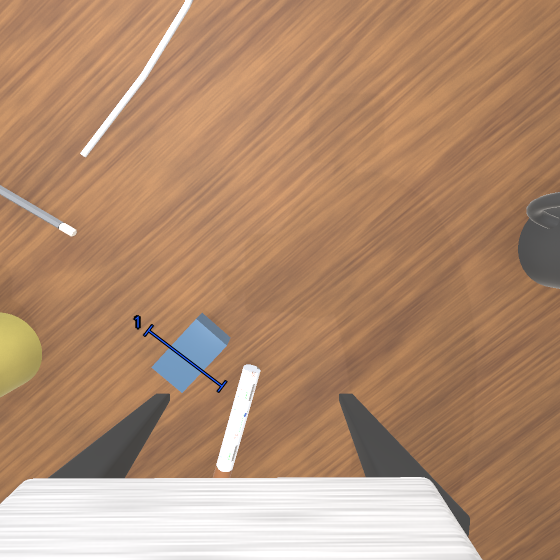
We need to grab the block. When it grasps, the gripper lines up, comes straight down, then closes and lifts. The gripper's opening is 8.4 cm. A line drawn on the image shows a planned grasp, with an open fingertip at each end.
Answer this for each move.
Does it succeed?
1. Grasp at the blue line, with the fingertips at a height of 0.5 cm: Yes.
